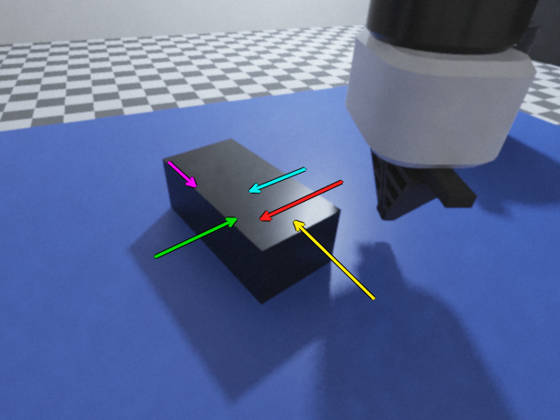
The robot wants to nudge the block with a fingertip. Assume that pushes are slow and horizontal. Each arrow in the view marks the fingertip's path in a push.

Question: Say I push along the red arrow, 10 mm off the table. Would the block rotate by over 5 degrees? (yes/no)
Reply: yes
